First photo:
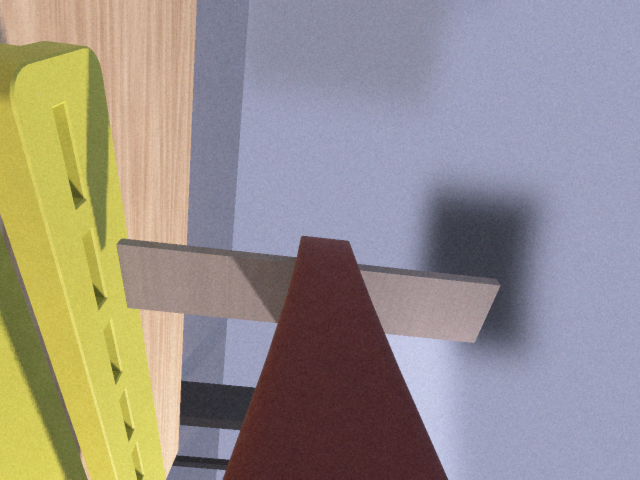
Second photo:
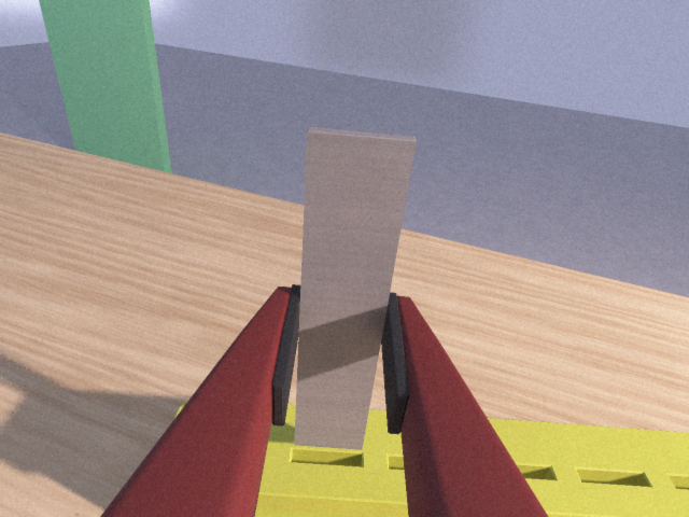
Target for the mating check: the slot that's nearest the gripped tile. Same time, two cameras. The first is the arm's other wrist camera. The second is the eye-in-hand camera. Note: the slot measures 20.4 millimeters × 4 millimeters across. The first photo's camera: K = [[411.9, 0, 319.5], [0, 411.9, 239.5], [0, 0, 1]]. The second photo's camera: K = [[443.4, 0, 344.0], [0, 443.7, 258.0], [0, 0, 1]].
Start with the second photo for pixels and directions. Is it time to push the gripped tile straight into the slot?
Yes. It's lined up and straight, so push it straight in.
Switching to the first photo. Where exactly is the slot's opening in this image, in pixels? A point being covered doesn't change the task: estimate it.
[95, 270]
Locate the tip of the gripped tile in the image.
[123, 274]
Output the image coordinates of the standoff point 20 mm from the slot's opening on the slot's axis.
[181, 279]
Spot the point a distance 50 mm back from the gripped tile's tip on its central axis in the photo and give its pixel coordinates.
[334, 296]
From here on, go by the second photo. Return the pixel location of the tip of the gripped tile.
[328, 444]
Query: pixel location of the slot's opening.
[326, 456]
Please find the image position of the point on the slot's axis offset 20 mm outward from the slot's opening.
[331, 411]
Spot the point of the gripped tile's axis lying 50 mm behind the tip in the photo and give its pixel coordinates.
[343, 303]
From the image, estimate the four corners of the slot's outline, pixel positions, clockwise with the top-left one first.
[292, 448], [361, 453], [362, 465], [290, 460]
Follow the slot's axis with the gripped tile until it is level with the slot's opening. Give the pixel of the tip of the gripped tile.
[326, 458]
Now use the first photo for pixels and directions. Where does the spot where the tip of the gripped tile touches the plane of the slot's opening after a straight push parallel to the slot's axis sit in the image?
[94, 271]
